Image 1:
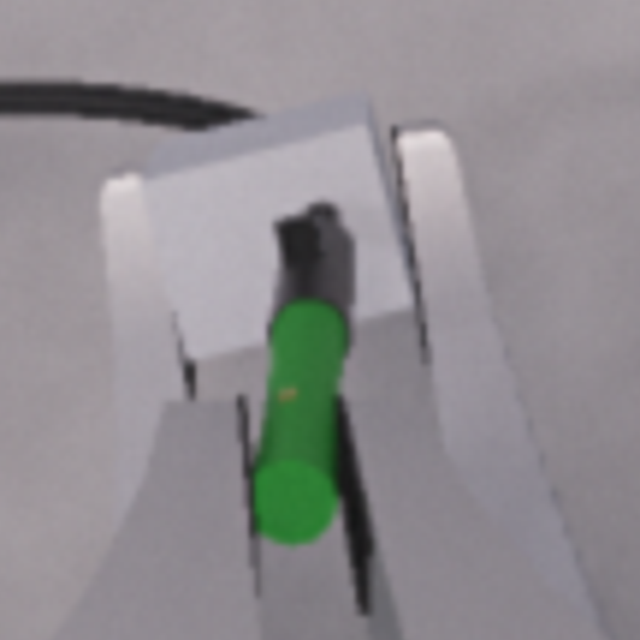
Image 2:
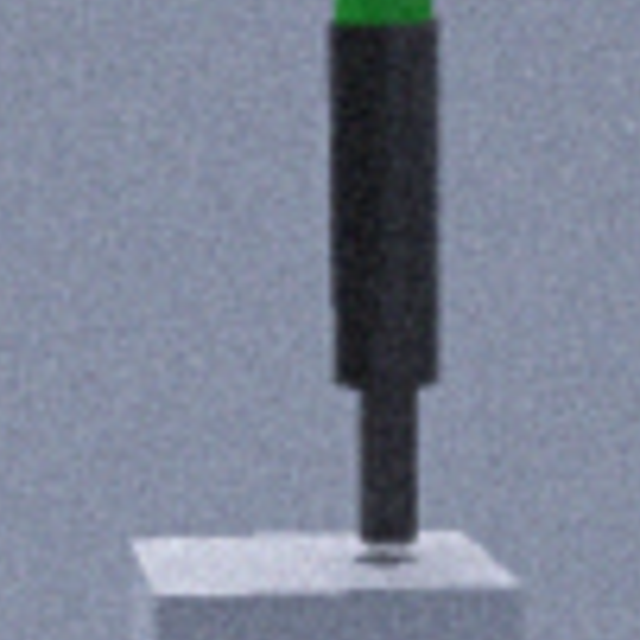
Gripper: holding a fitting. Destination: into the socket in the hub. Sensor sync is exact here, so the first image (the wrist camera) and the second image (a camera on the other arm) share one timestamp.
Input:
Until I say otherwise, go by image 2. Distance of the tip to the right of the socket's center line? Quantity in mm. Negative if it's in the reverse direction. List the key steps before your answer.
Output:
Tip at (388, 540), socket at (383, 558)
Gap along the axis ≈ 1.0 mm
Pushed straight in, it lands at (388, 554)
Its miss has a component of 4.6 px to the right
Scale that way ≈ 14.82 px/mm
Offset = 4.6 / 14.82 = 0.3 mm
Answer: +0.3
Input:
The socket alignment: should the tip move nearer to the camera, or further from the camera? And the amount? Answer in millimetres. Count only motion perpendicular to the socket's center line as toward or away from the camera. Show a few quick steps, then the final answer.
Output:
Image 2: tip at (388, 540), socket at (383, 558)
Image 1: tip at (322, 219), socket at (319, 232)
Let g be the gap along the axis, d the offset away from image 2's camera, and s the offset to the right in image 2
s ≈ 0.3 mm
In image 2 it looks 1.2 mm out along the axis: 0.98 g + 0.2 d = 1.2
In image 1 it looks -1.3 mm out along the axis: 0.22 g - 0.96 d - 0.15 s = -1.3
Solving: g = 0.9 mm, d = 1.5 mm
Answer: 1.5 mm nearer
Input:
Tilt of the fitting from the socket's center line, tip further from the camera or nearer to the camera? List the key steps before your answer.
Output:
If it were straight, the fitting would be seen about 79° from end-on
It's seen about 75° from end-on
Its rear end leans 79 - 75 = 4° nearer to the camera, so its tip points further from the camera
Answer: Further
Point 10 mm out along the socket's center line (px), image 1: (317, 255)
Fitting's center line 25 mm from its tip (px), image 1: (313, 301)
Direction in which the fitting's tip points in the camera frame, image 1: [0.09, -0.29, 0.95]
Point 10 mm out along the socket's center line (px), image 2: (384, 409)
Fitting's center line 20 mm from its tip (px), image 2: (385, 243)
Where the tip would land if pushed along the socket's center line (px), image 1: (322, 217)
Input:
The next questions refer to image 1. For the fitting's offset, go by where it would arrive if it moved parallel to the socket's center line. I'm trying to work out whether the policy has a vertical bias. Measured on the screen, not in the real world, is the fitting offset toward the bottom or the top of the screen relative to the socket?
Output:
Top
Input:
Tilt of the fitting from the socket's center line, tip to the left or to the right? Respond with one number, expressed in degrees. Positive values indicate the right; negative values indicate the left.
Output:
+1
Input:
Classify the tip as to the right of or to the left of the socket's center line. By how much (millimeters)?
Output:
0.2 mm right
